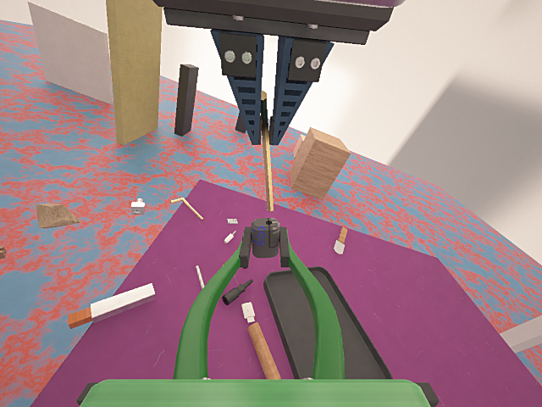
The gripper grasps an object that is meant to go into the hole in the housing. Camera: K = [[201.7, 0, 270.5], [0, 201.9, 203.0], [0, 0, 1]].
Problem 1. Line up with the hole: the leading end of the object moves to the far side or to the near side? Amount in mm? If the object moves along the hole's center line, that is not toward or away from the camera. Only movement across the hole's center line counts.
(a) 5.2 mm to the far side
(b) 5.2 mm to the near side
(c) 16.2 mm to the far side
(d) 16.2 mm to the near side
b
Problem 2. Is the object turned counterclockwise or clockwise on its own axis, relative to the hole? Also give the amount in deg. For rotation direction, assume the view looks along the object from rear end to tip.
Unclear from this view: somewhere between 32° clockwise and 20° counterclockwise. A closer look or another angle would help.
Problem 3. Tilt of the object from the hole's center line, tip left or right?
right
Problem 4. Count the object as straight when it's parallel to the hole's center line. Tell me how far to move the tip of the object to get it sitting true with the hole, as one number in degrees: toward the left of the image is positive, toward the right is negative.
4°
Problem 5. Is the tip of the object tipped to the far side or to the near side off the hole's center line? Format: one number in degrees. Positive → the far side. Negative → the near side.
-11
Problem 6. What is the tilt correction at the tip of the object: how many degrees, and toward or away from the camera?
11° away from the camera
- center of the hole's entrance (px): (268, 222)
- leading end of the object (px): (270, 210)
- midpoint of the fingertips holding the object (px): (264, 142)
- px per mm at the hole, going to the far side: 0.8
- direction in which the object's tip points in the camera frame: [0.06, 0.91, 0.40]
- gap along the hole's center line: 8.6 mm
